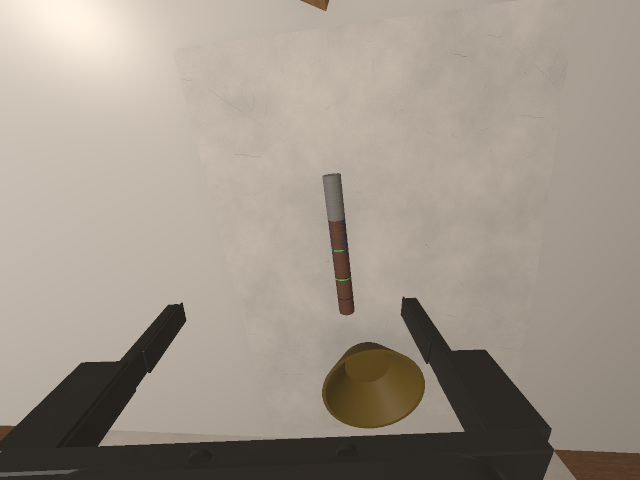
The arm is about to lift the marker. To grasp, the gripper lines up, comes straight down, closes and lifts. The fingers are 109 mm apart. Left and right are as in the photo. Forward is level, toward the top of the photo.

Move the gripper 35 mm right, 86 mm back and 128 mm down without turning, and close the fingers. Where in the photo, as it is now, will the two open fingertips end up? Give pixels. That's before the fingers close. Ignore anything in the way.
(284, 310) and (389, 307)

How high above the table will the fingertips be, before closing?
8 mm

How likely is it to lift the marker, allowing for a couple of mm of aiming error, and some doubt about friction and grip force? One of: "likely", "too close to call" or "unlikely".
likely

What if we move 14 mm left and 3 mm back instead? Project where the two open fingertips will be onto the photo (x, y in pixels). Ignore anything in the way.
(158, 317) and (374, 311)

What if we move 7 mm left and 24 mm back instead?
(179, 350) and (384, 344)

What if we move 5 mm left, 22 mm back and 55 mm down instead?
(214, 293) and (367, 289)

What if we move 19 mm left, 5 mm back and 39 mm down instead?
(182, 283) and (353, 279)

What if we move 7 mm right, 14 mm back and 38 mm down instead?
(223, 296) and (391, 292)

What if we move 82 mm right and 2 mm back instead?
(348, 312) and (557, 306)

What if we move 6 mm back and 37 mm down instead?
(211, 286) and (383, 281)

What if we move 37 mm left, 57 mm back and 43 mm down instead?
(170, 346) and (325, 341)
